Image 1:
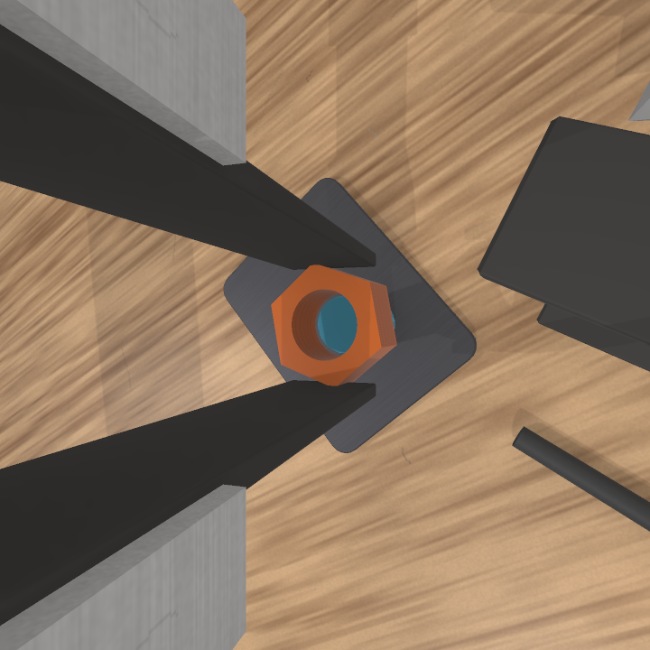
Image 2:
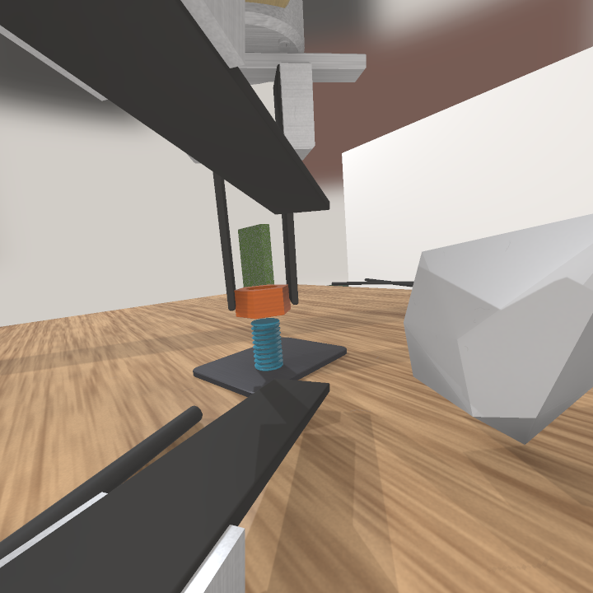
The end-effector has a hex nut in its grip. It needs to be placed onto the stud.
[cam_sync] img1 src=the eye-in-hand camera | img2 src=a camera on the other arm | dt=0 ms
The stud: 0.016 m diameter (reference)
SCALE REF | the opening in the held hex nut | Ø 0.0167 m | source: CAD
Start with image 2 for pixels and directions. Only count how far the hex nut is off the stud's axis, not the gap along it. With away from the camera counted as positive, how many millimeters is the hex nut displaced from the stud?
-2.2 mm

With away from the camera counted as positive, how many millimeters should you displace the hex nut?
2.2 mm
